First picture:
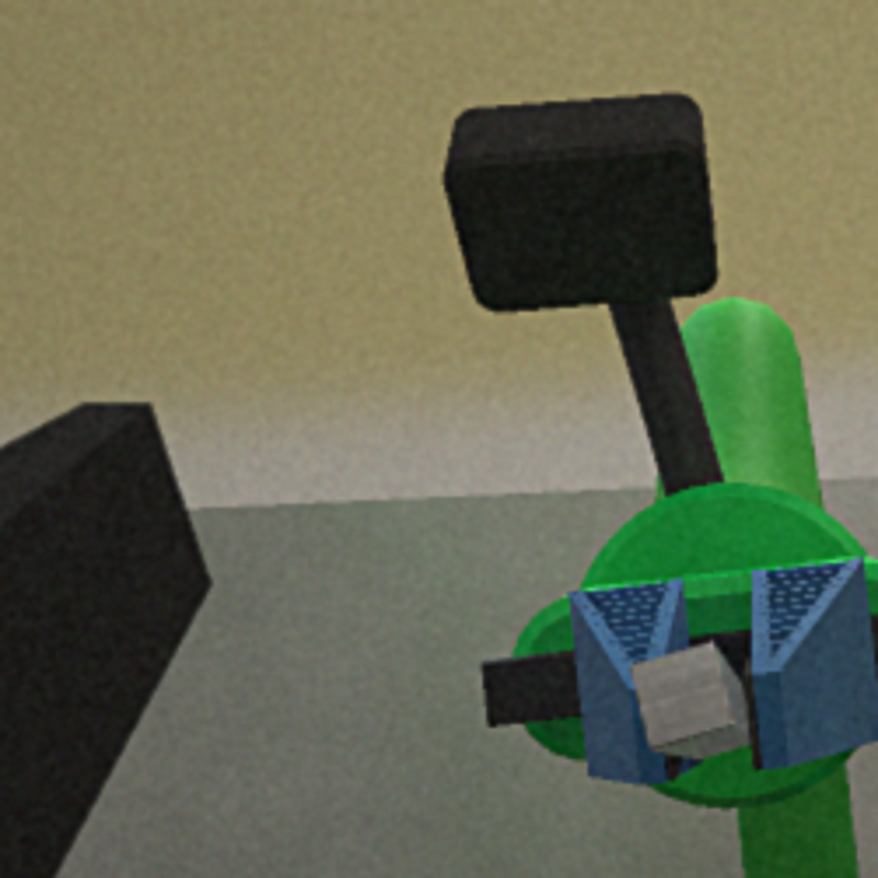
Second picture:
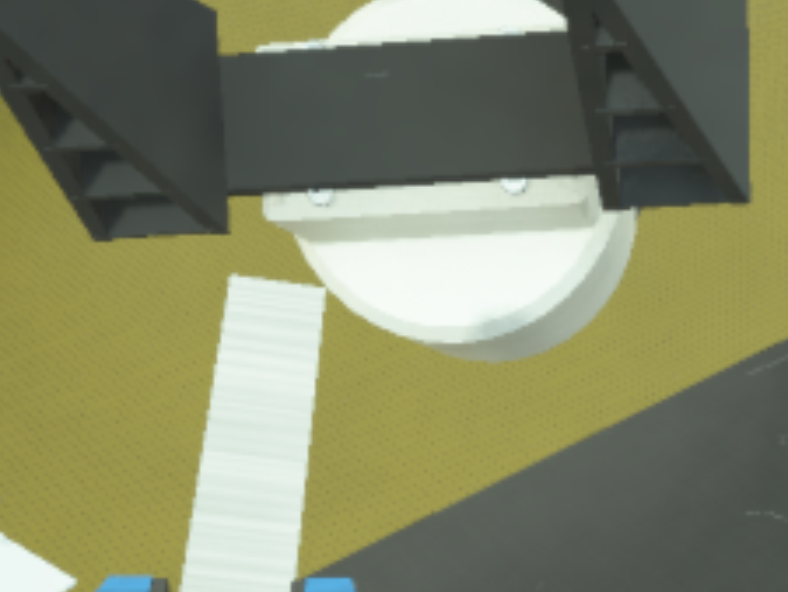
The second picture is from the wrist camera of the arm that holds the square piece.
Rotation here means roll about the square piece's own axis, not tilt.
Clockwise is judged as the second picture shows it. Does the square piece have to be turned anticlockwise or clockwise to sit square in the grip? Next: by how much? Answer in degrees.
anticlockwise, 9°
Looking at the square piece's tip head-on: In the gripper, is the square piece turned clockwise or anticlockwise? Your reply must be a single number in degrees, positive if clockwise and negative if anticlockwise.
-9
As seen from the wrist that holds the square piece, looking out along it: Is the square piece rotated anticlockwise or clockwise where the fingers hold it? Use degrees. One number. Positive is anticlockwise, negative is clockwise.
-9
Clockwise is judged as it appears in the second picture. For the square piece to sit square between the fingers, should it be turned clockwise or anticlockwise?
anticlockwise
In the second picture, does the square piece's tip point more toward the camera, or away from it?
away
